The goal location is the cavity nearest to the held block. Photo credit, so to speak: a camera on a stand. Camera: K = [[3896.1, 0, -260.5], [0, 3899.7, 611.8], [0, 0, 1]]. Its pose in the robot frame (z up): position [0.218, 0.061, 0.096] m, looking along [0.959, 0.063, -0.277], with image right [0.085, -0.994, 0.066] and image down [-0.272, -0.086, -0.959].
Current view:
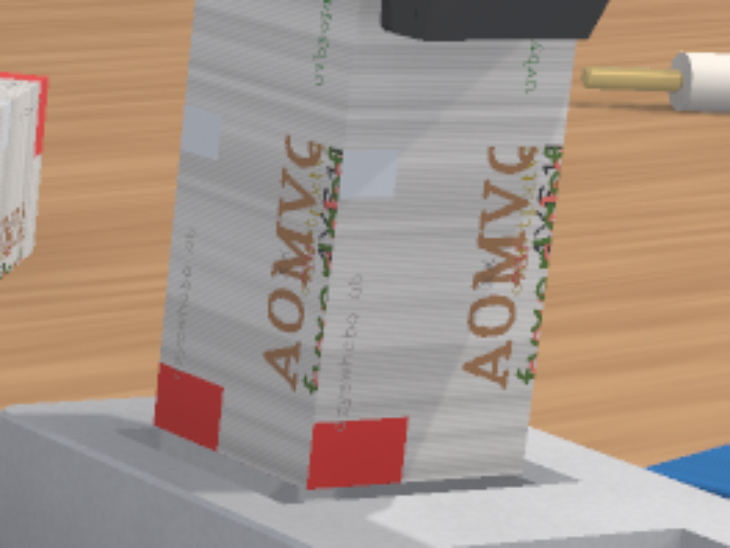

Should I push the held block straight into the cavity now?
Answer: Yes. It's lined up and straight, so slide it straight in.
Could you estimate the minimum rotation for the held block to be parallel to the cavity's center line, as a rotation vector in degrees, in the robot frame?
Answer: [0, 0, 0]
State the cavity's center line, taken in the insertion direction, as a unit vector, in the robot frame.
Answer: [0.00, 0.00, -1.00]
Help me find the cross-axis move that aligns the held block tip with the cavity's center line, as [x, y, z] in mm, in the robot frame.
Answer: [0.9, 0.8, 0.0]
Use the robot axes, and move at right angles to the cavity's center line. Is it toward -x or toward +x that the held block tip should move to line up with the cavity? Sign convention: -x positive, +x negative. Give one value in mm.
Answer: -1
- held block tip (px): (335, 449)
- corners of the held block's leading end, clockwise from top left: (153, 425), (362, 412), (522, 473), (306, 489)
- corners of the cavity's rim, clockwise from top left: (95, 417), (359, 401), (563, 479), (287, 499)
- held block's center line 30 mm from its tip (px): (372, 114)
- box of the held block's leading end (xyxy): [153, 412, 522, 489]
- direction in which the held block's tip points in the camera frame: [-0.07, 0.96, 0.28]
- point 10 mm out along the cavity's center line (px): (337, 338)
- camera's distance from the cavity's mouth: 35.3 cm
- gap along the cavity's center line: 0 mm
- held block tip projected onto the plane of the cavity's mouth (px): (335, 451)
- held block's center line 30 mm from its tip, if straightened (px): (372, 114)
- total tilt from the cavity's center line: 0 degrees
